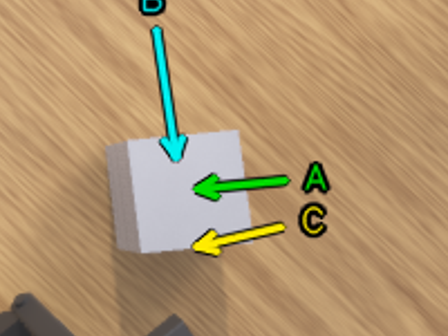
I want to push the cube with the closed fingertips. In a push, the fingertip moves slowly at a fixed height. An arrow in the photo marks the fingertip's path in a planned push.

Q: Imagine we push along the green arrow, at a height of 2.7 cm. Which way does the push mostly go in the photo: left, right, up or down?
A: left

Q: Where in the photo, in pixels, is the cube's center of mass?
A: (175, 191)

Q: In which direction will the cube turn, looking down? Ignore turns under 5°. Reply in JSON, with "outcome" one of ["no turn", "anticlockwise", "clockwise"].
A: {"outcome": "no turn"}
